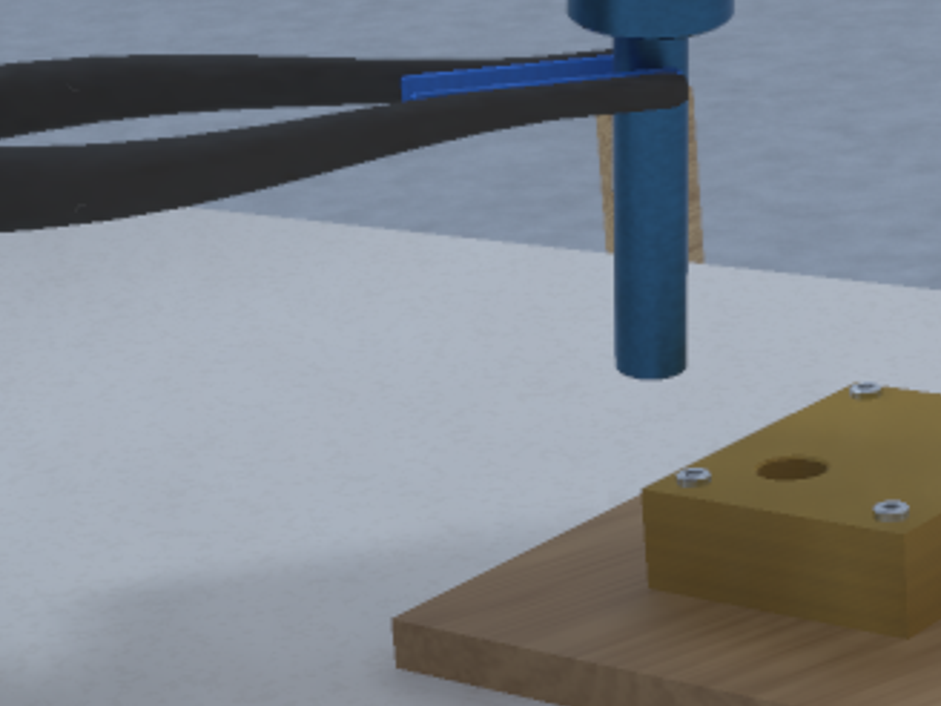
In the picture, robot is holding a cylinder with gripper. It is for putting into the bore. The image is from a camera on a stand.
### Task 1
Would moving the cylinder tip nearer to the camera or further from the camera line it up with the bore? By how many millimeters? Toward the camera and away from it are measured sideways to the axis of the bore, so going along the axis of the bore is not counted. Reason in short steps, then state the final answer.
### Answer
Bottom at [651, 364], bore at [791, 467]
Gap along the axis ≈ 19.6 mm
Pushed straight in, it lands at [660, 496]
Its miss has a component of 20.4 px nearer to the camera
Scale that way ≈ 2.21 px/mm
Offset = 20.4 / 2.21 = 9.2 mm
Answer: Further, 9.2 mm

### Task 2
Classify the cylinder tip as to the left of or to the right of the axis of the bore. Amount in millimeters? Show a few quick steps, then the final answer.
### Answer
Bottom at [651, 364], bore at [791, 467]
Gap along the axis ≈ 19.6 mm
Pushed straight in, it lands at [660, 496]
Its miss has a component of 132.8 px to the left
Scale that way ≈ 6.92 px/mm
Offset = 132.8 / 6.92 = 19.2 mm
Answer: Left, 19.2 mm

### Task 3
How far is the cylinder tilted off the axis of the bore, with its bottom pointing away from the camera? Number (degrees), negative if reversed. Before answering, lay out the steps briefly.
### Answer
If it were straight, the cylinder would be seen about 74° from end-on
It's seen about 65° from end-on
Its upper end leans 74 - 65 = 9° nearer to the camera, so its bottom points further from the camera
Answer: 9

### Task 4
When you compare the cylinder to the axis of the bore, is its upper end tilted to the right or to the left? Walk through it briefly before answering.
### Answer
Bottom at [651, 364]
50 mm back along its center line: [650, 20]
If it were straight, that would be at [625, 6]
The difference has a component of 25.4 px to the right
At about 7.51 px/mm, that's 25.4 / 7.51 = 3.4 mm
Its upper end leans asin(3.4 / 50) = 4° that way, so its bottom points to the left
Answer: Right

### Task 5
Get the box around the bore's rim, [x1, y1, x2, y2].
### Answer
[756, 456, 827, 479]

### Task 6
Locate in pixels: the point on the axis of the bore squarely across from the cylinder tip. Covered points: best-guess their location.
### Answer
[784, 338]

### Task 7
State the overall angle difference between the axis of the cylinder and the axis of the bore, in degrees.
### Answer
10°
